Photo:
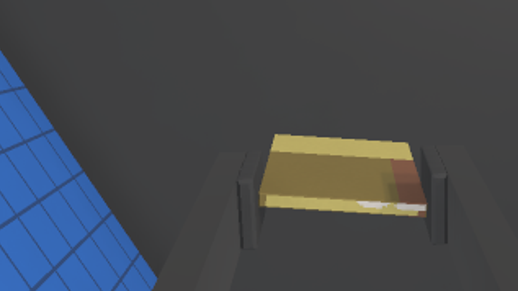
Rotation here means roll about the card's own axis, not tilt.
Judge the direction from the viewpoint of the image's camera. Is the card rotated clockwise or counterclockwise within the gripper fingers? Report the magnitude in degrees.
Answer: 6 degrees clockwise
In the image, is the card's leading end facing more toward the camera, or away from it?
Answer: away
